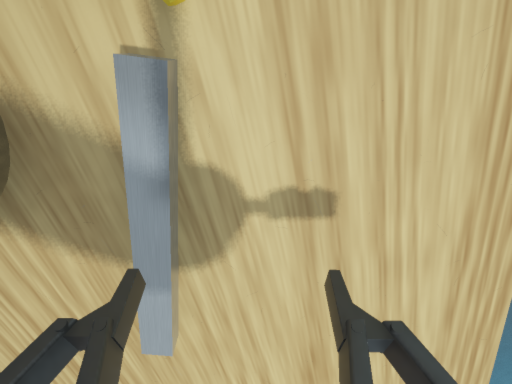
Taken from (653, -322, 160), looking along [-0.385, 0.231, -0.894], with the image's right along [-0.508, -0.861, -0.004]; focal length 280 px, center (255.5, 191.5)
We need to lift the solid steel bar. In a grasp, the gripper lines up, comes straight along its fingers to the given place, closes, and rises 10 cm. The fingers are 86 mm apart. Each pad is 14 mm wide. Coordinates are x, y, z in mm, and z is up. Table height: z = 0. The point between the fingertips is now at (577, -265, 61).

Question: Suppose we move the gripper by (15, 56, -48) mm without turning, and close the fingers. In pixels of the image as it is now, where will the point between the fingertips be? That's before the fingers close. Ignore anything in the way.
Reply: (154, 241)

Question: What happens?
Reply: It's held firmly, and lifts cleanly.
